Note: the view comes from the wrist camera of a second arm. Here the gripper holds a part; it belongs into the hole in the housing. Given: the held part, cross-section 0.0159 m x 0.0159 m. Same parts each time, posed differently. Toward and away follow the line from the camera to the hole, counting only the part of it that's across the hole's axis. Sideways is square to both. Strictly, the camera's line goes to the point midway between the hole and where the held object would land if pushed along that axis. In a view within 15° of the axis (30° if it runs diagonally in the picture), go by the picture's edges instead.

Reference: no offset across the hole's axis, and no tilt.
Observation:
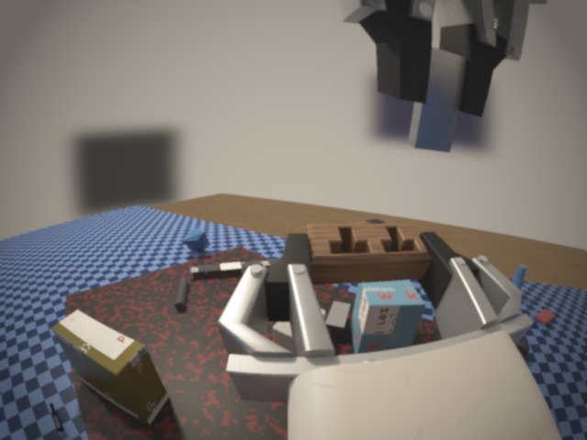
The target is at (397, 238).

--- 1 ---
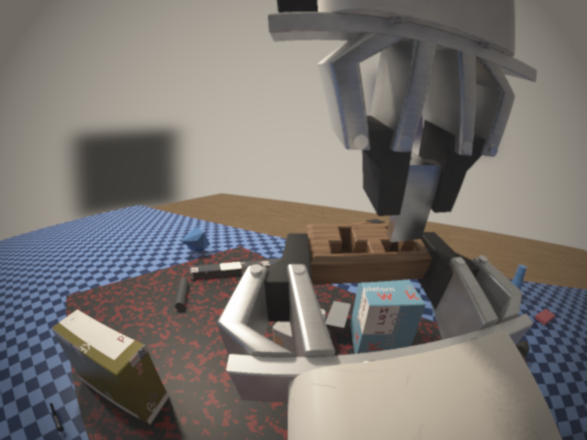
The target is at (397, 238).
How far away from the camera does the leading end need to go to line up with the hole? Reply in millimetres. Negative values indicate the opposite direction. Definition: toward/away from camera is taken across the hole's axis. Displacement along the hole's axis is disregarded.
-0.3
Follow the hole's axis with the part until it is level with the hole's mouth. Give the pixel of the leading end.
(397, 237)
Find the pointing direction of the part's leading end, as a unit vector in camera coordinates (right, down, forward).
[0.05, 0.81, 0.59]

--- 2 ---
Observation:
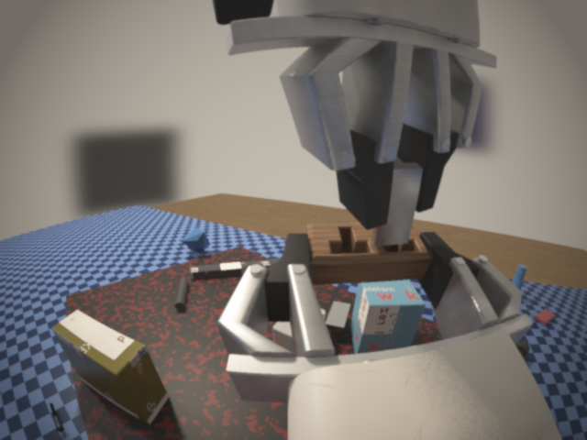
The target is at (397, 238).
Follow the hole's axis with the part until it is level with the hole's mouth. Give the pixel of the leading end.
(385, 238)
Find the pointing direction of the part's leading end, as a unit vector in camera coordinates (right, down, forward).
[0.10, 0.81, 0.58]

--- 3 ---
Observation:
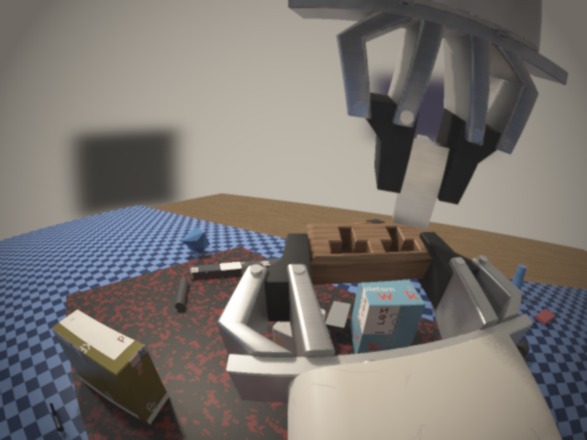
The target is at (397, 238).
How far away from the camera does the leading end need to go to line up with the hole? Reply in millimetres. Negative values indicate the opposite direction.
-1.7
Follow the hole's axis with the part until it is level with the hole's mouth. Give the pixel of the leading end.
(401, 237)
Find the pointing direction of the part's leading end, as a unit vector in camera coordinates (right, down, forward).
[0.01, 0.84, 0.55]

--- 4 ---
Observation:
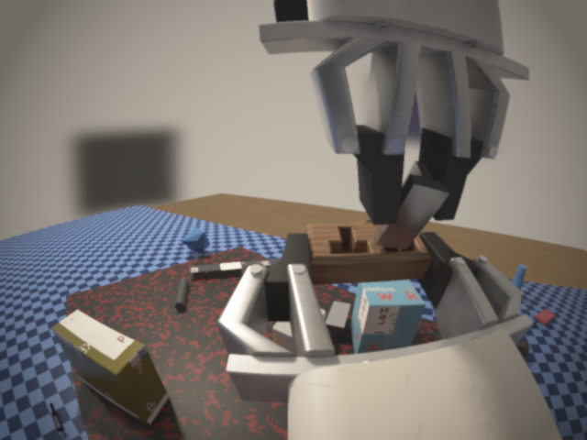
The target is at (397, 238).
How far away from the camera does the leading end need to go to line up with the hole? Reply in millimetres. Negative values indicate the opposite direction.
3.3
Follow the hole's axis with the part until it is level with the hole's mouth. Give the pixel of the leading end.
(386, 238)
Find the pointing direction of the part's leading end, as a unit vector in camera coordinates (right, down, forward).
[-0.14, 0.64, 0.76]

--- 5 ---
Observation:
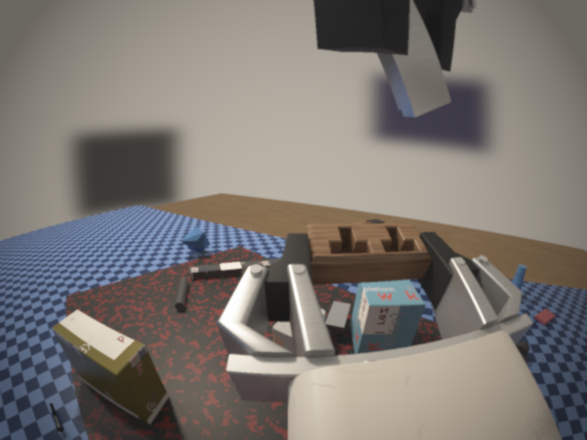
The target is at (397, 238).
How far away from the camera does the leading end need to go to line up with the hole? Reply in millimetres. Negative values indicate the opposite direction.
14.9
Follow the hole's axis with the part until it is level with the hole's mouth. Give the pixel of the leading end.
(383, 254)
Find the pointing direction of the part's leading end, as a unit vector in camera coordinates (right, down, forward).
[0.43, 0.79, 0.44]

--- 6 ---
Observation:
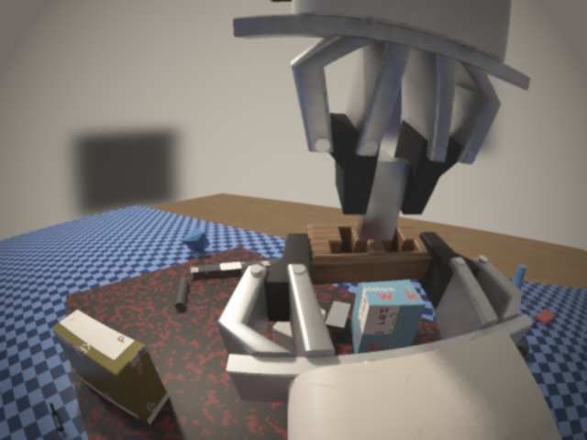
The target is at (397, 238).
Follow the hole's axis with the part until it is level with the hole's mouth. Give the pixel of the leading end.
(370, 234)
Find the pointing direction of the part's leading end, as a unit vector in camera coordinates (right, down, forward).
[0.00, 0.84, 0.54]

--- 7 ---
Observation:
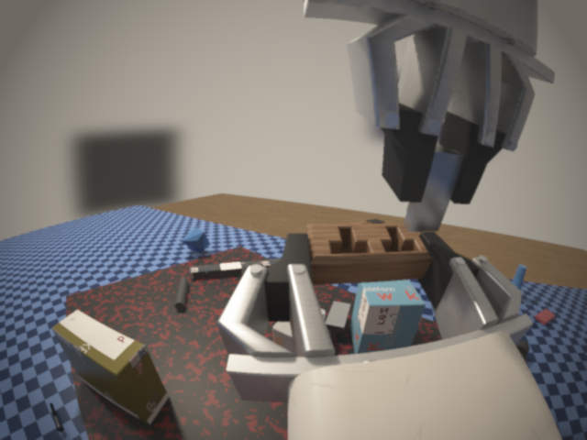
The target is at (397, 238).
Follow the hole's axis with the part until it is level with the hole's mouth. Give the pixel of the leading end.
(409, 239)
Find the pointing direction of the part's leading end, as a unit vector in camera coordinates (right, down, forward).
[0.00, 0.81, 0.59]
